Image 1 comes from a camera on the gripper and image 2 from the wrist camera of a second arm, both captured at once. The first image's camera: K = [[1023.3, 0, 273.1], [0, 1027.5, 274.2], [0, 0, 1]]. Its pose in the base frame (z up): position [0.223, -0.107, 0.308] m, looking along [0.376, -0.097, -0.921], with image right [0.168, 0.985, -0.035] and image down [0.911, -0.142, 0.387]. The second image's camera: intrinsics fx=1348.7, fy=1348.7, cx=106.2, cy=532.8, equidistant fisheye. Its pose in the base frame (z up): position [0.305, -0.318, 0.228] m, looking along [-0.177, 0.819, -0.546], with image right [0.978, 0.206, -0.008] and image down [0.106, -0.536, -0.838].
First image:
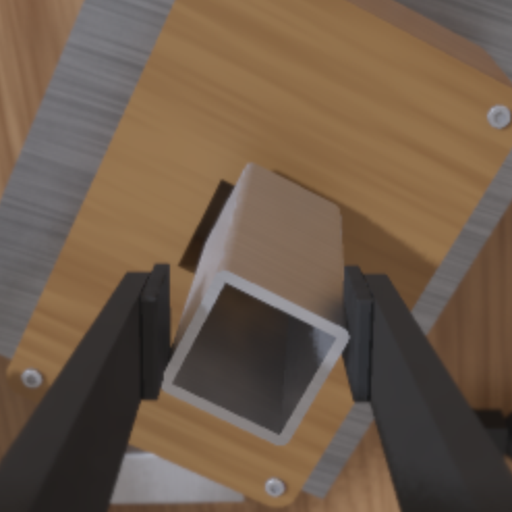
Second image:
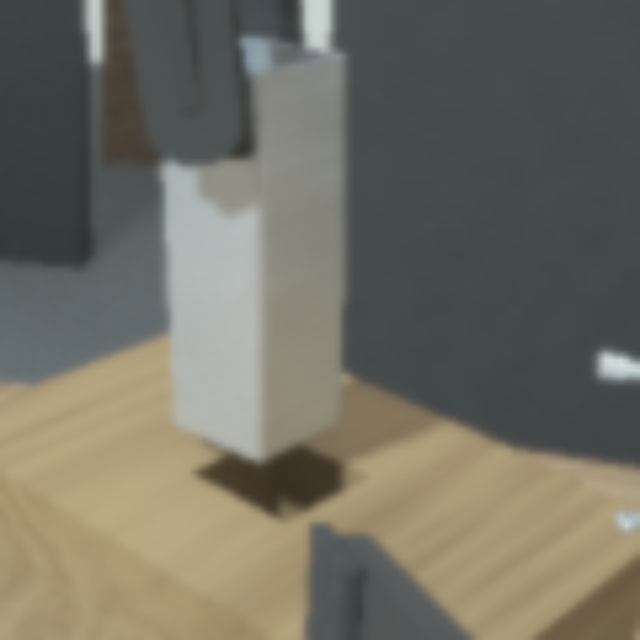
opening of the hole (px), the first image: (245, 245)
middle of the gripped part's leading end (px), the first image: (271, 229)
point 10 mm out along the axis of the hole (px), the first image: (242, 264)
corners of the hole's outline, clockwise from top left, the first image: (221, 178), (315, 225), (268, 309), (177, 266)
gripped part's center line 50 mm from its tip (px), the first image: (257, 332)
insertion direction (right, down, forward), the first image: [0.04, -0.39, 0.92]
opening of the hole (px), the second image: (280, 474)
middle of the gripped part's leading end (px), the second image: (256, 419)
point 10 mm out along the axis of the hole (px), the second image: (283, 419)
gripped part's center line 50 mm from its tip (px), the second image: (253, 120)
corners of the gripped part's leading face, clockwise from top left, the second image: (169, 421), (254, 381), (343, 418), (259, 462)
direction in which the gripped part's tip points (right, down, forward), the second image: [0.06, 0.84, 0.53]
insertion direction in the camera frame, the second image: [0.01, 0.84, 0.55]
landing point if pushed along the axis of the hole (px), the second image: (255, 452)
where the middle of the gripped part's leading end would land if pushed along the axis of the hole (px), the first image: (273, 218)
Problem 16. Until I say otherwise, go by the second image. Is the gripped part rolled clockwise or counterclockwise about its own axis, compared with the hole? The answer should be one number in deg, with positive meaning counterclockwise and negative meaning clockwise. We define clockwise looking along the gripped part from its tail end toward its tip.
0
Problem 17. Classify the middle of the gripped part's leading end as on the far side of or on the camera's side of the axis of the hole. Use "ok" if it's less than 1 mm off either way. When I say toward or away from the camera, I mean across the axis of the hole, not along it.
far side
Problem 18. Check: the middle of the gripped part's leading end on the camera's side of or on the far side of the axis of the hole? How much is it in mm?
far side, 6.7 mm
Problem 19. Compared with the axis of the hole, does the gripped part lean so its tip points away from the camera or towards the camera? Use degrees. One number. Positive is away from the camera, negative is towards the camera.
0
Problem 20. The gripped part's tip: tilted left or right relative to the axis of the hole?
right
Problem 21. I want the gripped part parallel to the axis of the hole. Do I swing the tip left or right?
left
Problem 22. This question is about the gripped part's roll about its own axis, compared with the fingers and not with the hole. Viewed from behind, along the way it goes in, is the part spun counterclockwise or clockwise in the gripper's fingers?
clockwise
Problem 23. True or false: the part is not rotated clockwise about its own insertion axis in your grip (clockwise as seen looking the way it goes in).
False
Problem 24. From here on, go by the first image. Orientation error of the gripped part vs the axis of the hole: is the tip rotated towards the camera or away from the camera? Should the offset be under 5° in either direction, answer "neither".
neither
